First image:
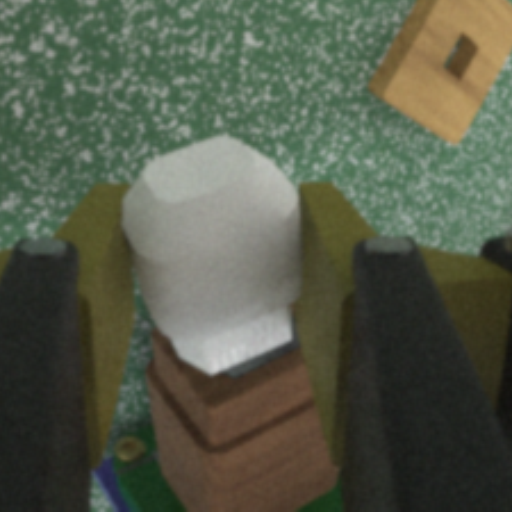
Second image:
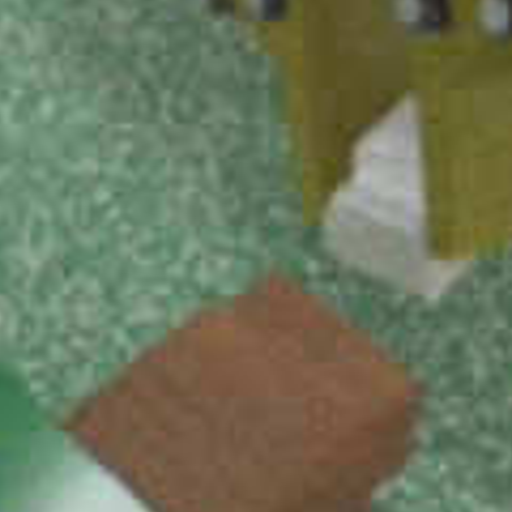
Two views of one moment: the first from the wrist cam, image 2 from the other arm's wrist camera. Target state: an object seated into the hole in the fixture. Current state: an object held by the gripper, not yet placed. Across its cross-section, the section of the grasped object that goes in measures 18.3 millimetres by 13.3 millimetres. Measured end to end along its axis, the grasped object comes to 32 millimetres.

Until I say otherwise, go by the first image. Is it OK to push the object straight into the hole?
Not yet. Tilt the object's rear end 6° to the right and 4° away from the viewer, pivoting on its leading end. Twist it 8° anticlockwise, as seen from its rear end. Shift the object 2 mm to the right and 10 mm away from the viewer. Then push it straight in.
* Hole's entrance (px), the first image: (246, 337)
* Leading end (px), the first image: (233, 329)
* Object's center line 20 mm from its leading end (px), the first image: (213, 236)
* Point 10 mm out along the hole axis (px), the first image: (245, 297)
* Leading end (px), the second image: (375, 247)
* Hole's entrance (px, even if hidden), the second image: (345, 365)
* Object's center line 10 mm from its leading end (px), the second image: (416, 203)
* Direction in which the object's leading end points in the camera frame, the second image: [-0.61, 0.68, -0.40]
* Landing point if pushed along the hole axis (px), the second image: (308, 301)
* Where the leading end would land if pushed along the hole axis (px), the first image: (235, 382)

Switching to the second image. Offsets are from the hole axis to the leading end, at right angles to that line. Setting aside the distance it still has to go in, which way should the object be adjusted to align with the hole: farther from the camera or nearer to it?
Farther

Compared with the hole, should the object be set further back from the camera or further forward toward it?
Further back
